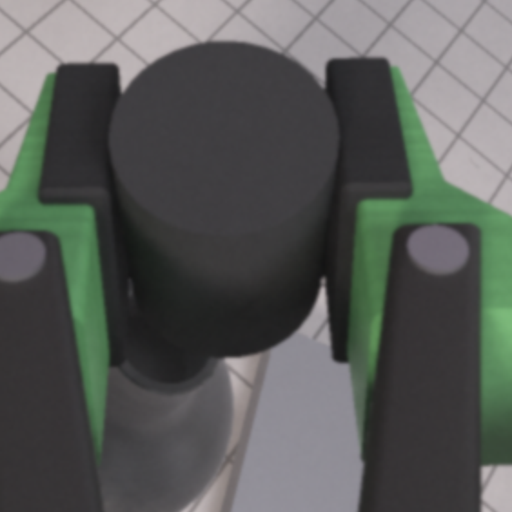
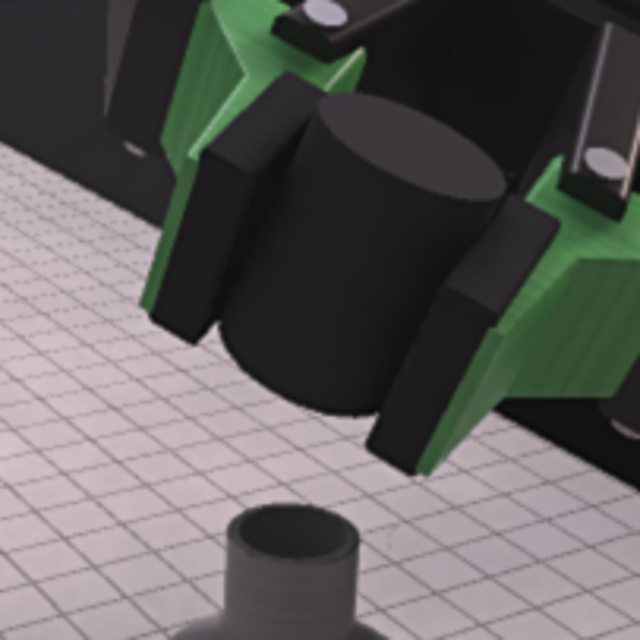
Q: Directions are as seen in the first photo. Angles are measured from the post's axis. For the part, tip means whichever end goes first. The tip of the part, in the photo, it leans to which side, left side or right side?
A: right
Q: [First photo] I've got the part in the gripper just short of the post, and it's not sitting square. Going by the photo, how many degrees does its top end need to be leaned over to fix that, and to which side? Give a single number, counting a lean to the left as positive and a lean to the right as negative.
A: -22°
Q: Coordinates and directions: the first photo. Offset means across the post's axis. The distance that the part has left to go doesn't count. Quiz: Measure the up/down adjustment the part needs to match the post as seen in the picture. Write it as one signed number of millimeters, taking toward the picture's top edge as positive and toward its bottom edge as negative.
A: +0.6 mm
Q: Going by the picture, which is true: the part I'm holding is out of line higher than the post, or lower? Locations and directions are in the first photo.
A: lower
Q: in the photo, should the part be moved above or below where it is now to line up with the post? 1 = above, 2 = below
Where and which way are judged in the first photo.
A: 1
